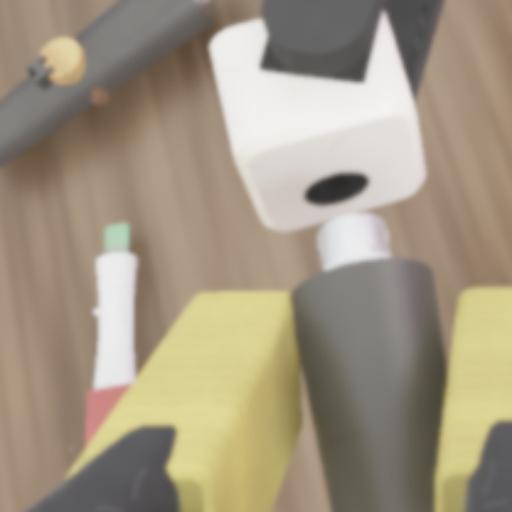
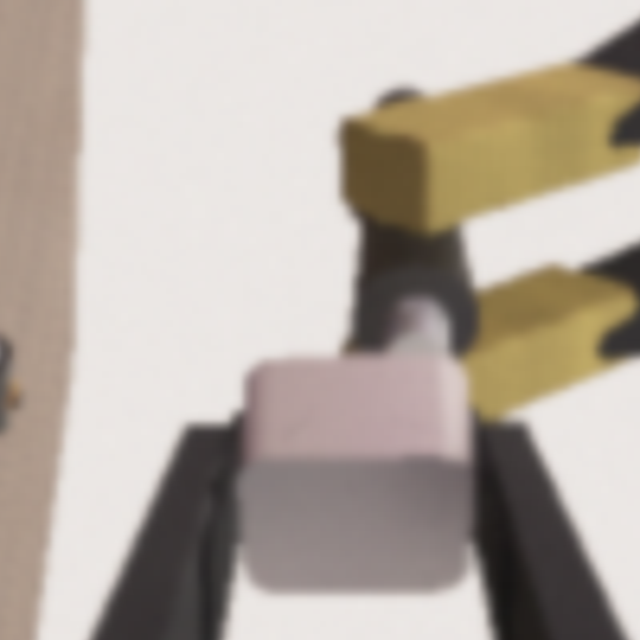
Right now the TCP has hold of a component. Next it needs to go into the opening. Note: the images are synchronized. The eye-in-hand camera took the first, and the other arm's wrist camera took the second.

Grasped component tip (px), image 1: [351, 228]
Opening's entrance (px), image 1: [336, 189]
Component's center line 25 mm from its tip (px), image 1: [391, 459]
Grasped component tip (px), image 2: [417, 358]
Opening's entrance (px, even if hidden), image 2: [326, 425]
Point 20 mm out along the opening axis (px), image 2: [327, 308]
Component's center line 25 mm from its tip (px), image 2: [410, 240]
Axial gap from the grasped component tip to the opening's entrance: 10 mm
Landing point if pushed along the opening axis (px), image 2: [420, 420]
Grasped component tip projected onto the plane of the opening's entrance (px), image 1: [329, 148]
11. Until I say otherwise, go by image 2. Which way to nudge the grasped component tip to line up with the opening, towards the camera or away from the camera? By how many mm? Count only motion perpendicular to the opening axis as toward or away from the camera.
0 mm
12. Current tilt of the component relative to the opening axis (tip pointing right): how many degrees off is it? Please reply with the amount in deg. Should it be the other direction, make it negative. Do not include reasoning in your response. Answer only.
-0.2
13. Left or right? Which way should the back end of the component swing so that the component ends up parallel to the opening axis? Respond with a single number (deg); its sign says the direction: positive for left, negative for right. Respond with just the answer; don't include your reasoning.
+0.2
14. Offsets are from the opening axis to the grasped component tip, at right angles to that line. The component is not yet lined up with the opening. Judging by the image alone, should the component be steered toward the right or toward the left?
Toward the left
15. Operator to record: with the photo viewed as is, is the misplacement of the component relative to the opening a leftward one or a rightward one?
Rightward
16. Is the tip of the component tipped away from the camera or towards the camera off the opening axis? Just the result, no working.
Towards
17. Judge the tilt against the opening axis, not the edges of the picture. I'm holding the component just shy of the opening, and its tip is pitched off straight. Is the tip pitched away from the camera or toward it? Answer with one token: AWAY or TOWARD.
TOWARD
